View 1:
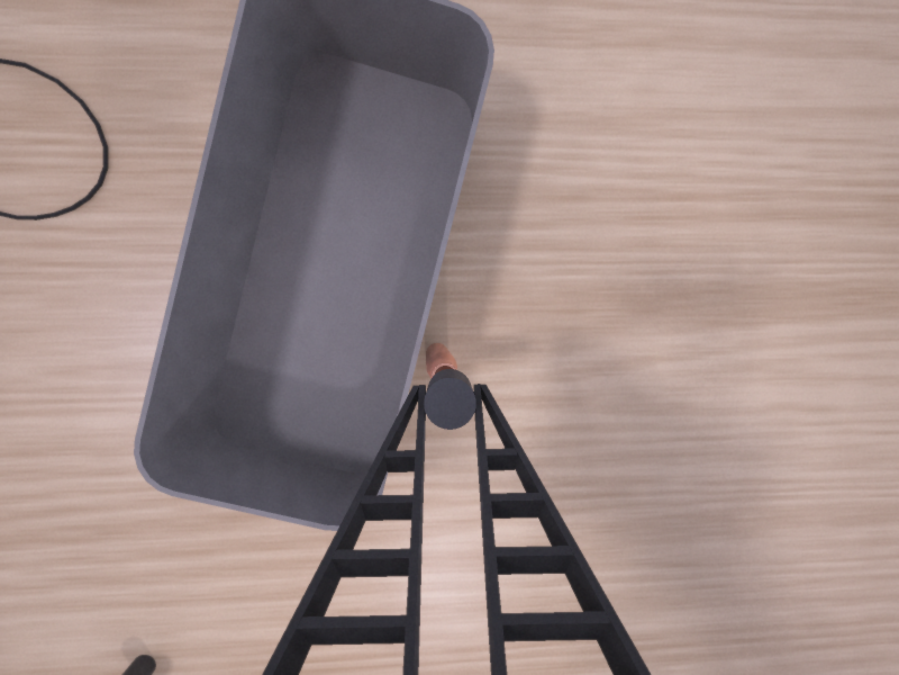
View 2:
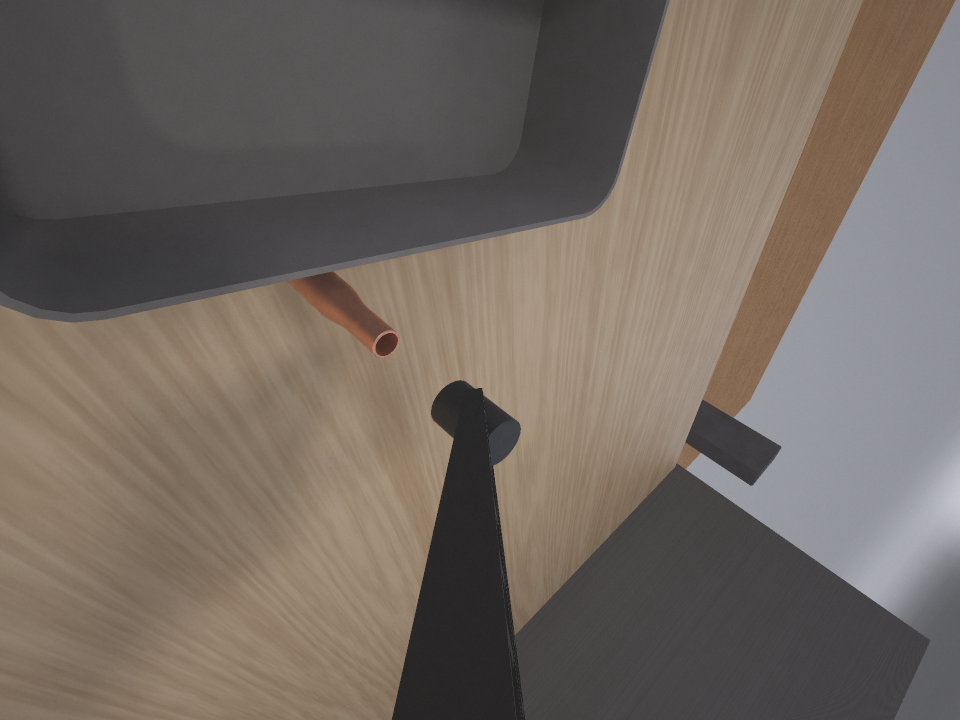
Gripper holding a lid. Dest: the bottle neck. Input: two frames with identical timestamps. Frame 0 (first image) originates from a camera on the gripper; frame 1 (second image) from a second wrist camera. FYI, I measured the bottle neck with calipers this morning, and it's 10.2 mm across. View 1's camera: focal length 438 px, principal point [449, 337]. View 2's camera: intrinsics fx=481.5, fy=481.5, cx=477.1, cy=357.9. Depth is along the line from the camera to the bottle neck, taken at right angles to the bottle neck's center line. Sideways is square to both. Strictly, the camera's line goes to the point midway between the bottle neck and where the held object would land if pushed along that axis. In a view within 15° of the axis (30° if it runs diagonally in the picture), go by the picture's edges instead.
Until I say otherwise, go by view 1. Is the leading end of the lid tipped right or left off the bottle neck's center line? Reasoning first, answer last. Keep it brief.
Leading end at [449, 390]
20 mm back along its center line: [450, 403]
If it were straight, that would be at [454, 403]
The difference has a component of 4.0 px left
At about 3.69 px/mm, that's 4.0 / 3.69 = 1.1 mm
Its rear end leans asin(1.1 / 20) = 3° that way, so its leading end points right
=> Right
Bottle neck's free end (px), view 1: [445, 376]
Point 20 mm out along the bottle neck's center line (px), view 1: [447, 383]
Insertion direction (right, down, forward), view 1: [-0.06, -0.04, 1.00]
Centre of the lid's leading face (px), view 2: [450, 401]
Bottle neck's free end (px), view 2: [386, 344]
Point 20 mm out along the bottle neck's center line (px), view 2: [424, 377]
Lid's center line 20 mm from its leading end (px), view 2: [499, 442]
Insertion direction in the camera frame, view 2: [-0.66, -0.50, 0.56]
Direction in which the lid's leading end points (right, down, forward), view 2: [-0.65, -0.46, 0.60]
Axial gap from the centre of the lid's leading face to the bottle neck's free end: 32.7 mm
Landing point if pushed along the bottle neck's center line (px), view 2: [385, 344]
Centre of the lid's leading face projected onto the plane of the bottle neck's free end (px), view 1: [444, 376]
